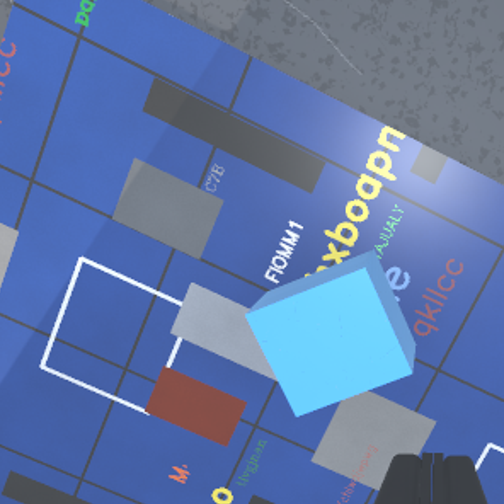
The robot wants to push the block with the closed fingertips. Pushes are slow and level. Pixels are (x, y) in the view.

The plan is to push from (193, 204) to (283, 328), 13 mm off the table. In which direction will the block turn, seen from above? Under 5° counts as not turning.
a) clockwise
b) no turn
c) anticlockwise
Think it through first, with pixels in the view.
In the view, it goes mostly down.
The center of mass is at (336, 330).
The push's line passes left of the center of mass.
Pushing down, left of the center of mass, turns it counterclockwise.
Answer: c
